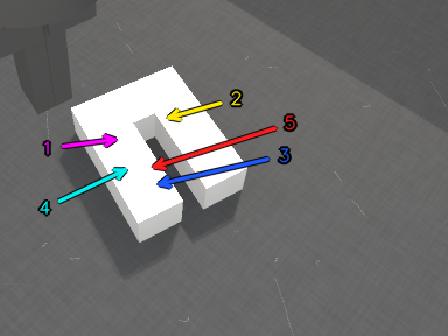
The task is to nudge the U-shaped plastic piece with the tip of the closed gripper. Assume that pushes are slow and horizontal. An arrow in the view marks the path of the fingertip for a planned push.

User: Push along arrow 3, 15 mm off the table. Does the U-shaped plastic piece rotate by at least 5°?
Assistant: Yes.
